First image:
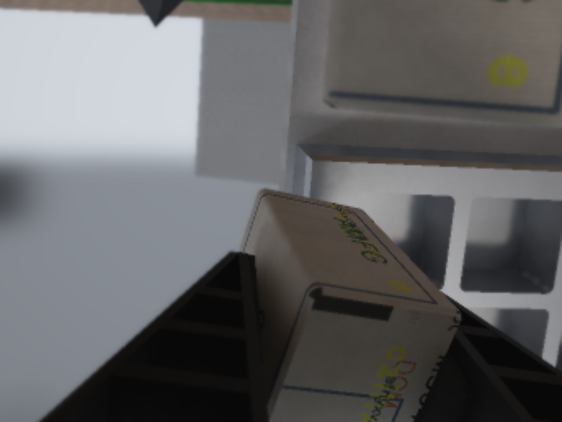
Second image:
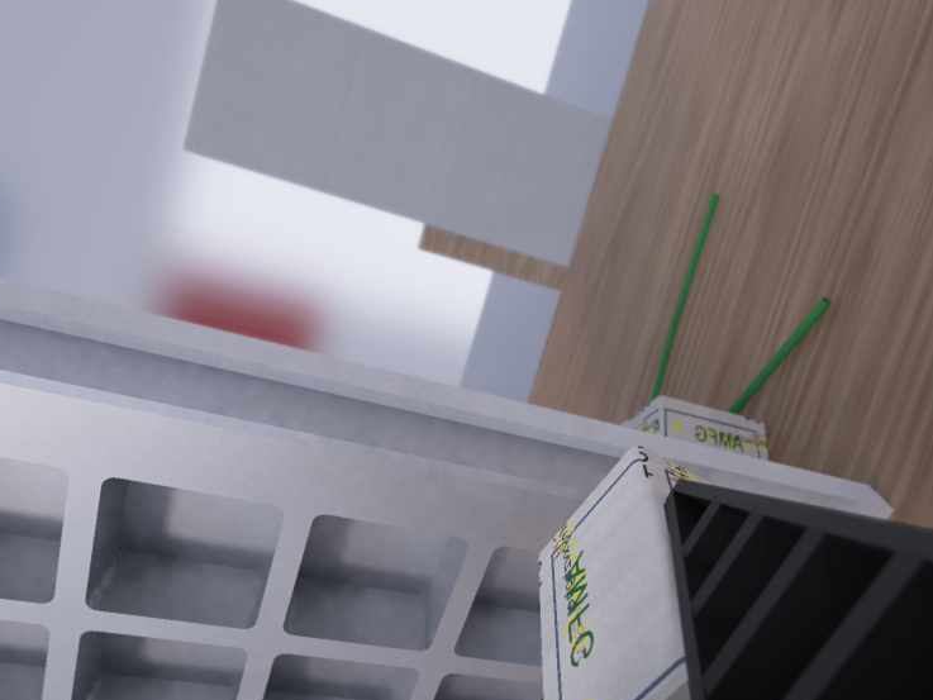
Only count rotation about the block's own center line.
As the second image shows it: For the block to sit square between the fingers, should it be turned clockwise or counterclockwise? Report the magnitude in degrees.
6 deg counterclockwise
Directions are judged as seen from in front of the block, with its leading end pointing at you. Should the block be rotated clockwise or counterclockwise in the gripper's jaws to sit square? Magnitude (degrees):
6 deg clockwise
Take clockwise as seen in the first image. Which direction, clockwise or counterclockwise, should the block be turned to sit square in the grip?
counterclockwise
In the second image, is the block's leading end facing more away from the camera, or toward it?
away
